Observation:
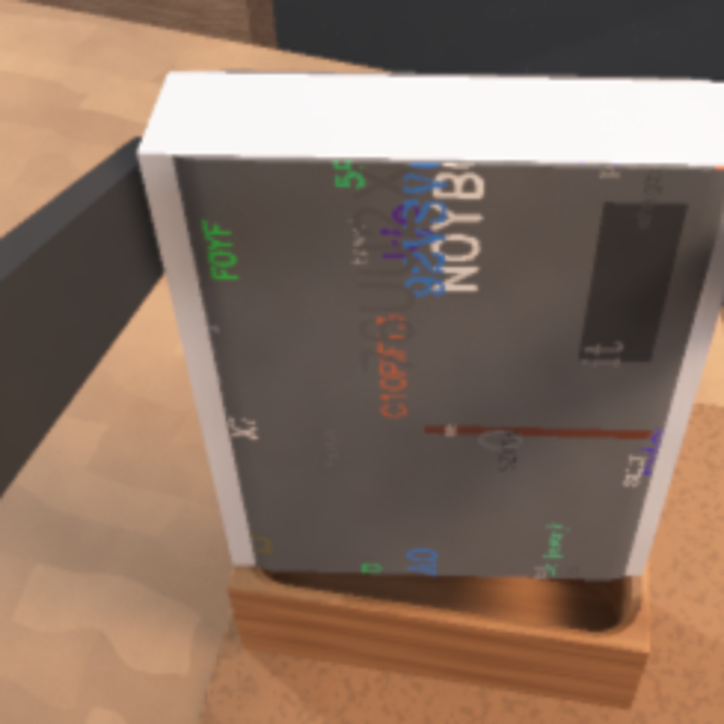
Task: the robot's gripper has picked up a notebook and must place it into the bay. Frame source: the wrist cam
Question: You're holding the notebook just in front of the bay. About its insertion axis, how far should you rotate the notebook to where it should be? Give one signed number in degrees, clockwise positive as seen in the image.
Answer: +7°

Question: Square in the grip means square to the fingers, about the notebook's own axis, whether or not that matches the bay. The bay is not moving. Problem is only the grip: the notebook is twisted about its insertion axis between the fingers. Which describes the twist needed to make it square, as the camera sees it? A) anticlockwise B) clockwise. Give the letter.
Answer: B

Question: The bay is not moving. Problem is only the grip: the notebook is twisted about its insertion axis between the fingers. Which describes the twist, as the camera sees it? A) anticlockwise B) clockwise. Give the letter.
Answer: A

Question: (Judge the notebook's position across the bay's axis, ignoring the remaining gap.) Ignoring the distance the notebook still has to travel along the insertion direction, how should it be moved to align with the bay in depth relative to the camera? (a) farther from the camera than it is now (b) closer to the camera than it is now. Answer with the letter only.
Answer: a

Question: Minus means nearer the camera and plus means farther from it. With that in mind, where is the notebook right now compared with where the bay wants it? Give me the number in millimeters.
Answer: -3.1 mm
